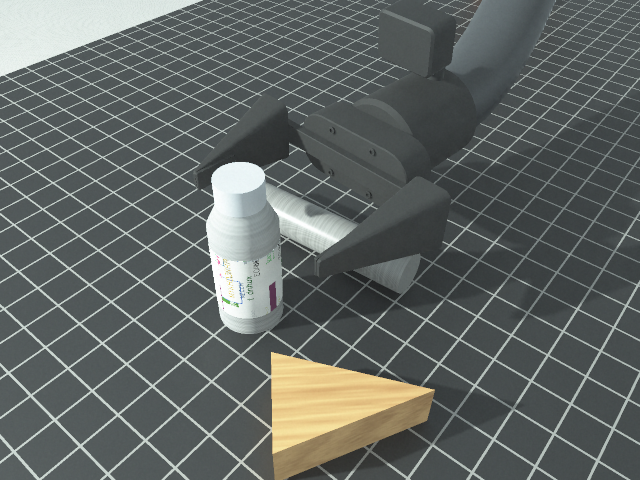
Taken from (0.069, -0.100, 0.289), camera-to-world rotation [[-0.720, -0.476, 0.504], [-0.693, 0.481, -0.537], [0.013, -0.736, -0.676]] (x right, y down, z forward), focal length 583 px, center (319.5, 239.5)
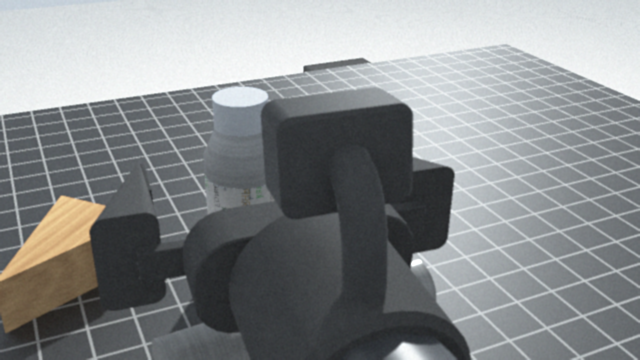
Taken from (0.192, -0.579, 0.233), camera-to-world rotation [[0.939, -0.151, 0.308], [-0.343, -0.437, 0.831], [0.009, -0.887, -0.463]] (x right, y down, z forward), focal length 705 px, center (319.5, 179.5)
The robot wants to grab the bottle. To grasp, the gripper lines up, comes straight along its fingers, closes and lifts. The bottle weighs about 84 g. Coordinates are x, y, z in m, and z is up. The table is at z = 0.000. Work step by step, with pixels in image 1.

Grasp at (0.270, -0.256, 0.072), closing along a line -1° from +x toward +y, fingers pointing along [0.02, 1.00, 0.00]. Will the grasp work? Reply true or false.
Open fingertips: (197, 182) and (313, 266)
Their height above the table: 0.072 m
Way in: clear.
The fingers overlap it by 0.015 m from their tips.
Width at the pads: 0.038 m
Once gripped, the pads press on it about 15° from head-on.
Weight: about 84 g
Center of mass: (246, 257)
The pads can hold that.
Answer: true
